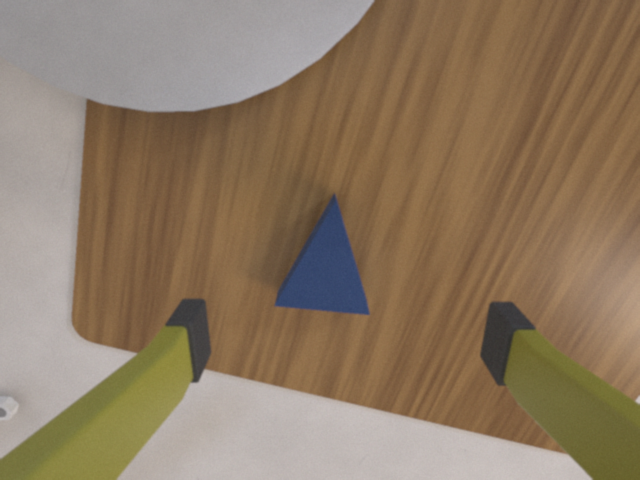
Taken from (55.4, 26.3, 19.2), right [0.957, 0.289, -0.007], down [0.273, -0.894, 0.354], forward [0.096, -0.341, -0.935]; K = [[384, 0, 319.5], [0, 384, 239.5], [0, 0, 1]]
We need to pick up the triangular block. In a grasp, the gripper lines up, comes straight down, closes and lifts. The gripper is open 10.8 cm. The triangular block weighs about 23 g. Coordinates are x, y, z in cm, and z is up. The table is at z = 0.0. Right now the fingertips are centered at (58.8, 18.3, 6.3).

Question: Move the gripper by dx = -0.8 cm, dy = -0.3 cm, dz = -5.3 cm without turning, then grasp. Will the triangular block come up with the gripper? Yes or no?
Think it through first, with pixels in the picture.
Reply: Open fingertips: (220, 271) and (426, 273)
Their height above the table: 1.1 cm
Way in: clear.
The fingers overlap it by 0.6 cm from their tips.
Width at the pads: 4.3 cm
Once gripped, the pads press on it about 25° from head-on.
Weight: about 23 g
Center of mass: (326, 269), 0.2 cm horizontally from the middle of where it's gripped
The pads can hold that.
Answer: Yes

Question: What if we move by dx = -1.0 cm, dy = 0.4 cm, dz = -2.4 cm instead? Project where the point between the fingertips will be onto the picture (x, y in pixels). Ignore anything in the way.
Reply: (324, 284)

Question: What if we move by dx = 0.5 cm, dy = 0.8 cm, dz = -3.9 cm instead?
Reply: (357, 272)

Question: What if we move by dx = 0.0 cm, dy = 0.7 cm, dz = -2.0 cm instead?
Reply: (348, 288)
